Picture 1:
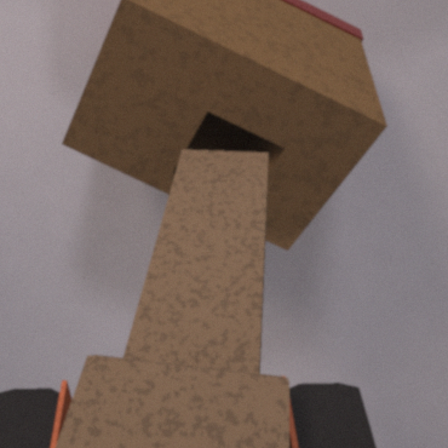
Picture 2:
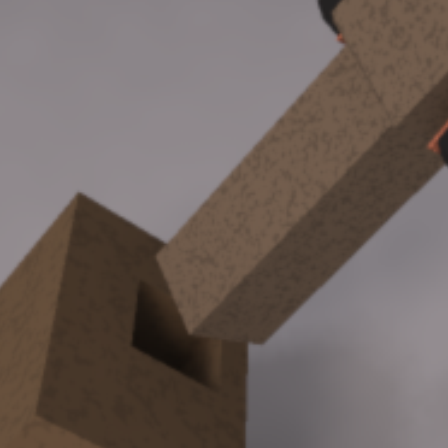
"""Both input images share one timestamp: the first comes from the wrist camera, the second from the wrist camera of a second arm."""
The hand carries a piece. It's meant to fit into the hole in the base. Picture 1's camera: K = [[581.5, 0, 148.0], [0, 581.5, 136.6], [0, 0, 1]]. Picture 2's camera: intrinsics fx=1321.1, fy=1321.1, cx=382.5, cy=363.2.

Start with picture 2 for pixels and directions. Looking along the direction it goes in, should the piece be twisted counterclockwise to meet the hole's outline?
No.
